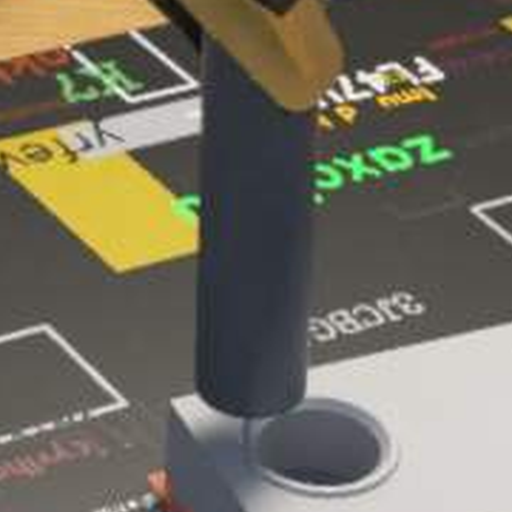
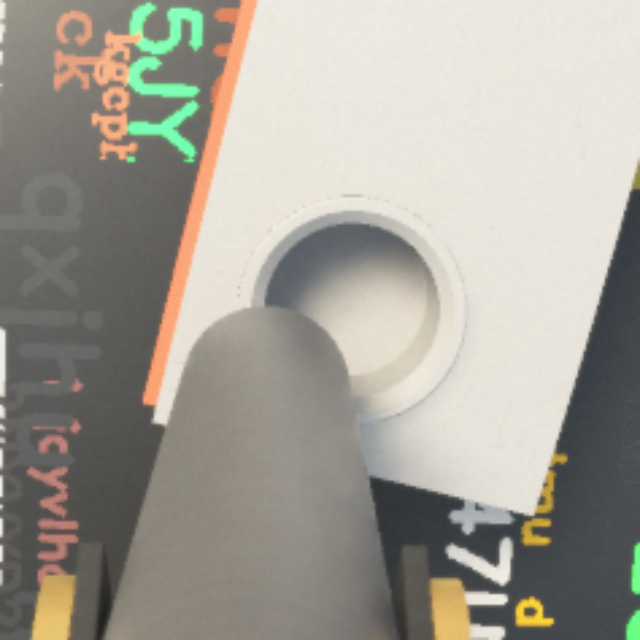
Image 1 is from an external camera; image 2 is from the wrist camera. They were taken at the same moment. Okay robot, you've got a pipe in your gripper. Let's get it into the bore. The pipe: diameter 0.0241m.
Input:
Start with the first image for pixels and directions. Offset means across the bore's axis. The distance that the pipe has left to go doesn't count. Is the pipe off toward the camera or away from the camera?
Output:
away from the camera

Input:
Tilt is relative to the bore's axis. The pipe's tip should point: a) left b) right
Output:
a

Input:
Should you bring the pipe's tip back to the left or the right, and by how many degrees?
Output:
The left, 2°

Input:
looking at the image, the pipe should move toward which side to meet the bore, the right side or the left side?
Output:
the right side

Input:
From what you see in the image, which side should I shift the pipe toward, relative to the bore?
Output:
The right

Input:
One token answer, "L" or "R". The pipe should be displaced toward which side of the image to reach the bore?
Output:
R
